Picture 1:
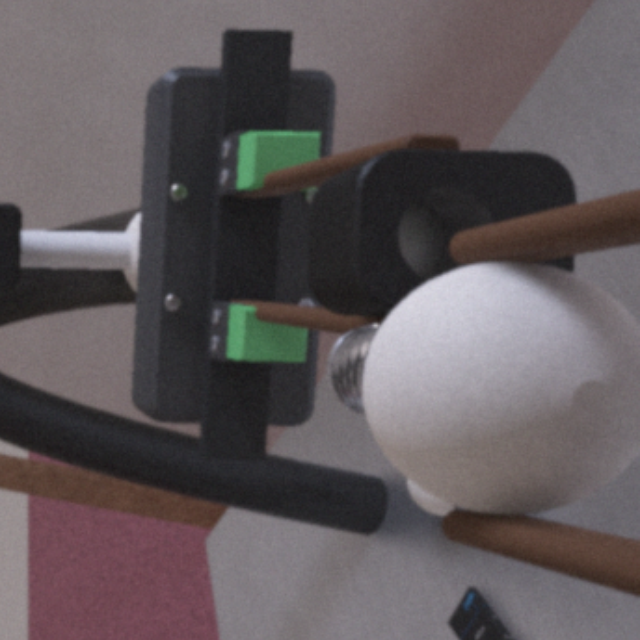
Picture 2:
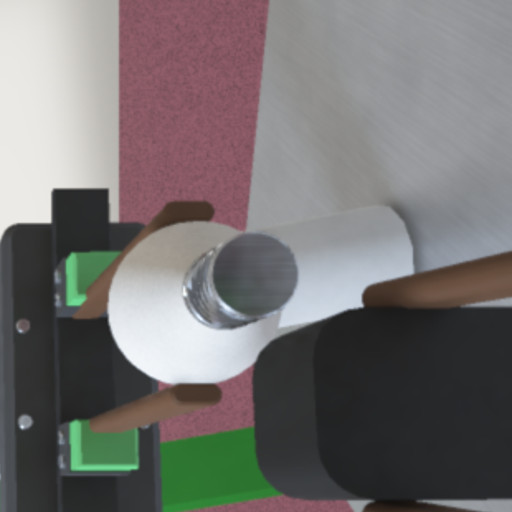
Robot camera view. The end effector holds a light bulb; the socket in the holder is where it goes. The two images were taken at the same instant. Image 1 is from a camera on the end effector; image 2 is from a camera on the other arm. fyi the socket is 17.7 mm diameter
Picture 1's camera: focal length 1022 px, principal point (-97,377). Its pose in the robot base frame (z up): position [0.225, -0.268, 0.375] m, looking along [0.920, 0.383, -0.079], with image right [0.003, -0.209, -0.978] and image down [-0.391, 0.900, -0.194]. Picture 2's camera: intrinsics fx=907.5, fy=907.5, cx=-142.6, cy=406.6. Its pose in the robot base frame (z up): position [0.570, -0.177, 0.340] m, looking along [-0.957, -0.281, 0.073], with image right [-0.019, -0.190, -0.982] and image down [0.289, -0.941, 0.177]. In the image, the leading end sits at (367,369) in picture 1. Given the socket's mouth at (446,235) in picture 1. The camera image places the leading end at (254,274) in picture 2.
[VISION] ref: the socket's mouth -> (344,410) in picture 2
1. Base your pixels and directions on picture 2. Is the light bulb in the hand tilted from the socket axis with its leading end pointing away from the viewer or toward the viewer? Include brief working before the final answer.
Leading end at (254,274)
50 mm back along its center line: (178,311)
If it were straight, that would be at (164,326)
The difference has a component of 18.4 px away from the viewer
At about 4.1 px/mm, that's 18.4 / 4.1 = 4.5 mm
Its rear end leans asin(4.5 / 50) = 5° that way, so its leading end points toward the viewer
So: Toward
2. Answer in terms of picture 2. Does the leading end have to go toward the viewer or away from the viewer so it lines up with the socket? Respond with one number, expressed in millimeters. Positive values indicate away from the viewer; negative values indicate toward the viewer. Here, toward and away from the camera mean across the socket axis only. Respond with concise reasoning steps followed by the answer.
Picture 2: leading end at (254,274), socket at (344,410)
Picture 1: leading end at (367,369), socket at (446,235)
Let g be the gap along the axis, d the offset away from picture 2's camera, and s the offset downward in picture 2
s ≈ -28.9 mm
In picture 2 it looks 9.1 mm out along the axis: 0.48 g - 0.87 d - 0.14 s = 9.1
In picture 1 it looks -17.8 mm out along the axis: 0.47 g + 0.72 d + 0.52 s = -17.8
Solving: g = 1.6 mm, d = -4.9 mm
So: 4.9
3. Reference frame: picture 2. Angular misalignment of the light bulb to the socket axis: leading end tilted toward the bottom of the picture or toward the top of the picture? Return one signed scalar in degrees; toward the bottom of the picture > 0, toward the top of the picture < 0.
3
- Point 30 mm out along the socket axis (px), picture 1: (545,209)
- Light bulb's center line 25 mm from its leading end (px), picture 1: (446,380)
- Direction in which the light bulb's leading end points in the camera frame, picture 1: [-0.05, -0.08, 1.00]
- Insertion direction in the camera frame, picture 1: [0.01, 0.00, 1.00]
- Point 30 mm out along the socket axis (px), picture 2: (270,424)
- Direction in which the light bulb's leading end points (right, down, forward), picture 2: [-0.07, -0.03, -1.00]
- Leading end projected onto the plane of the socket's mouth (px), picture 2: (258,272)
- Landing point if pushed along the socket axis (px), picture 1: (364,369)
